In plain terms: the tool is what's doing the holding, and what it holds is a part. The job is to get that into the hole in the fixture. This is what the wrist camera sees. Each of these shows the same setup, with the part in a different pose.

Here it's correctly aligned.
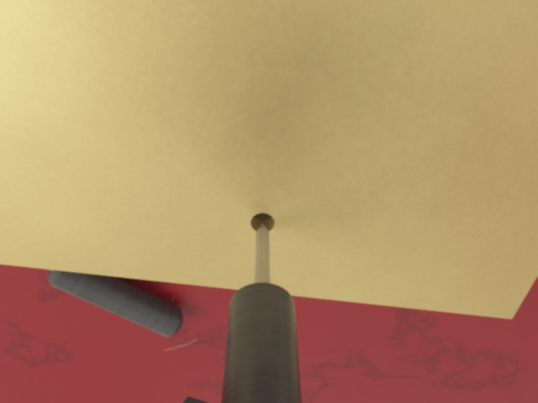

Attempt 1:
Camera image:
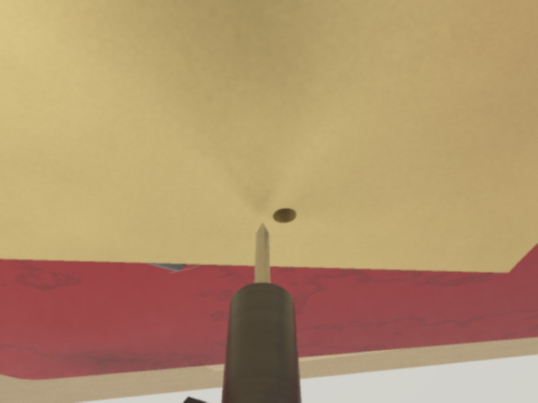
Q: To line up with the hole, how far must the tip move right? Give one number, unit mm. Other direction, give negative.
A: 5

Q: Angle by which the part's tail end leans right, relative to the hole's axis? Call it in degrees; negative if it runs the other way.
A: -2

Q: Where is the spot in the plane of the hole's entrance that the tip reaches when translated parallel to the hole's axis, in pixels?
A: [262, 218]

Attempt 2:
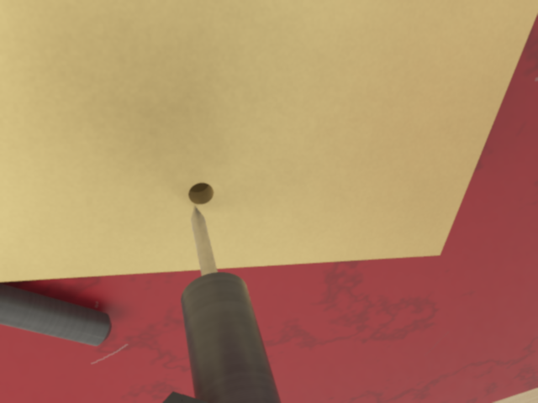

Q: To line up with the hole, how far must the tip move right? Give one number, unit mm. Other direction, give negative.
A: 2

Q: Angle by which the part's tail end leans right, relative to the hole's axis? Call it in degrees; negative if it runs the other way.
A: -2

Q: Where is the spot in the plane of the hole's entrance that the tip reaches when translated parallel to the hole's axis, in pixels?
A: [194, 206]

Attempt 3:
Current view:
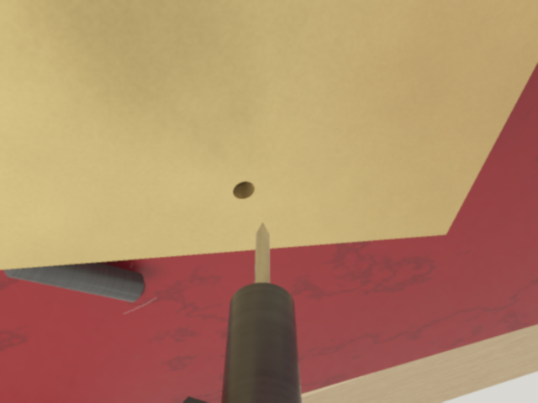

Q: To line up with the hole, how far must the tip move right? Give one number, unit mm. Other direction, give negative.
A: -1

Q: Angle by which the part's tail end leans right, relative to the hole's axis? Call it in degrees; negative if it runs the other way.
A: -12

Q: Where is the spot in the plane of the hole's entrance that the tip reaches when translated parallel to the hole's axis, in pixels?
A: [249, 190]

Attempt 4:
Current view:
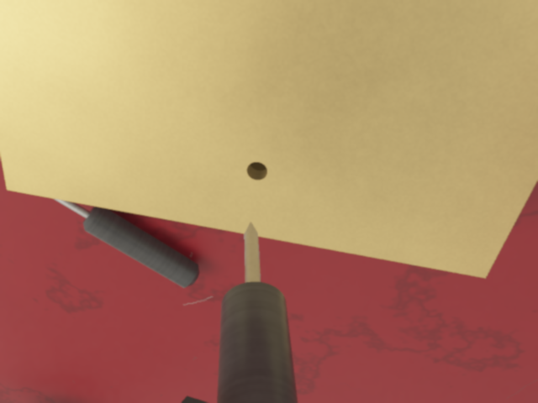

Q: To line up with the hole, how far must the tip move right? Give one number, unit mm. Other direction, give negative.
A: -1

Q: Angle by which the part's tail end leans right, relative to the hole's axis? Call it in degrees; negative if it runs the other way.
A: 9

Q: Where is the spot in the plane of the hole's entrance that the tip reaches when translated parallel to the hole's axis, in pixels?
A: [261, 176]

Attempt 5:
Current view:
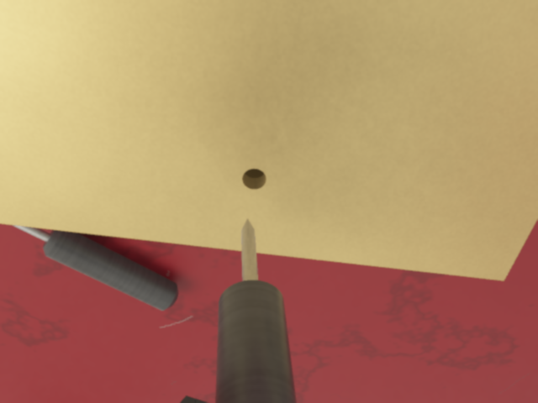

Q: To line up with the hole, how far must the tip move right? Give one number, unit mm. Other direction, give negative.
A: 1

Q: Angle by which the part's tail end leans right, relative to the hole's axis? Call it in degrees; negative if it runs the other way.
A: 3

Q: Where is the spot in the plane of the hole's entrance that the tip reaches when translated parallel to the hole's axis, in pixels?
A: [248, 205]

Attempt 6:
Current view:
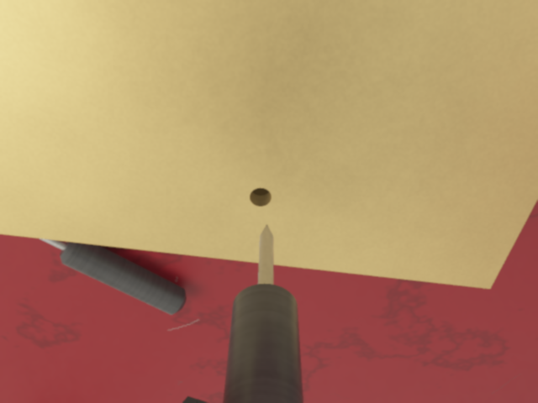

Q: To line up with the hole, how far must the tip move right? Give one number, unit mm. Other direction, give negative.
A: -1

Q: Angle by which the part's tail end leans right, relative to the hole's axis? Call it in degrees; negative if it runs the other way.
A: -1

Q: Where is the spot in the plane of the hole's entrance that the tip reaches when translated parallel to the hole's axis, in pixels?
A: [266, 196]

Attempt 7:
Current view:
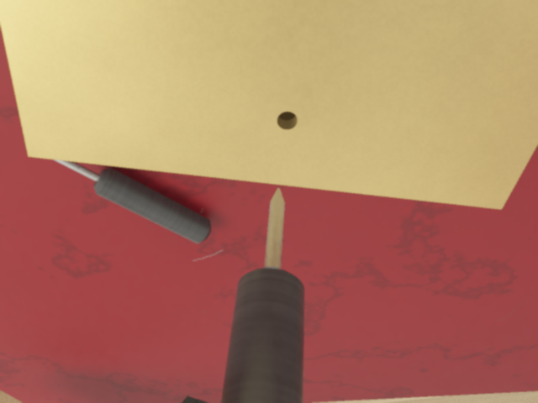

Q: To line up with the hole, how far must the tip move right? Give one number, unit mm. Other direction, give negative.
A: 2

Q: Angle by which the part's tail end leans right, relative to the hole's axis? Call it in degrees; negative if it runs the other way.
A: -4

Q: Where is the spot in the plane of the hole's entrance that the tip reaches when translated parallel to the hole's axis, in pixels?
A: [277, 118]
